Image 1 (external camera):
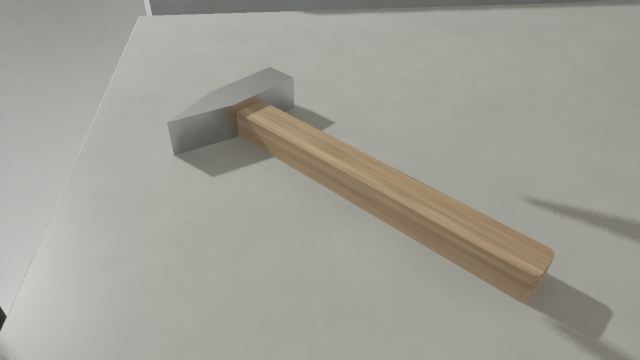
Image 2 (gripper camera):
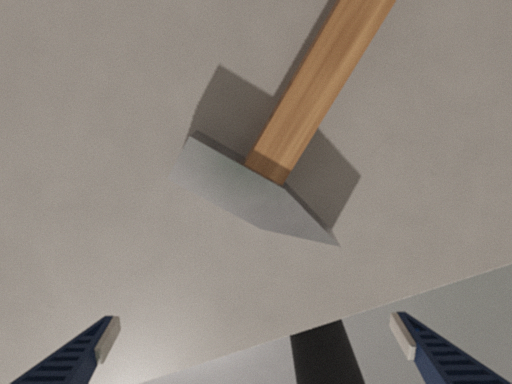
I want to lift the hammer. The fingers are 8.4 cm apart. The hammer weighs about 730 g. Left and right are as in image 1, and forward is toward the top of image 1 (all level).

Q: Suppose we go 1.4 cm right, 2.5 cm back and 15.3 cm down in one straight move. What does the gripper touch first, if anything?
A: The hammer
